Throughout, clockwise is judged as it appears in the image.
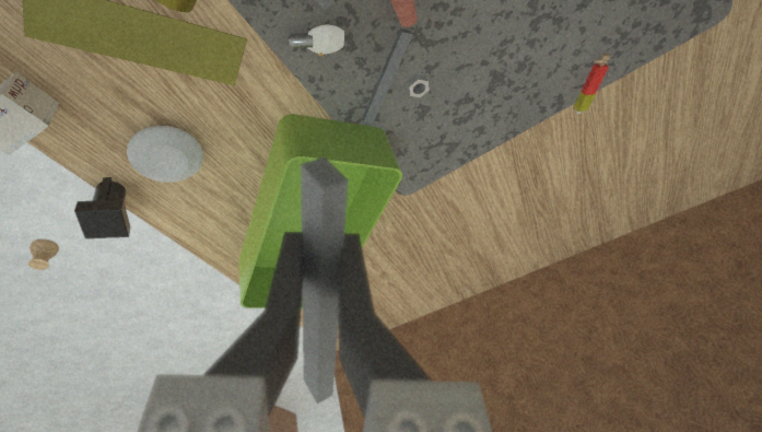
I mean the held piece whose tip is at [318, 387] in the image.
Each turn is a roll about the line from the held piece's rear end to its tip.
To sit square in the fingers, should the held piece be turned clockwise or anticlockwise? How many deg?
Clockwise, 30.6 degrees
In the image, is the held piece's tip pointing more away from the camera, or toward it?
Away
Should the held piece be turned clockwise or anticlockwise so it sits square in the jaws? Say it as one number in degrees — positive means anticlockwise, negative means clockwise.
-30.6
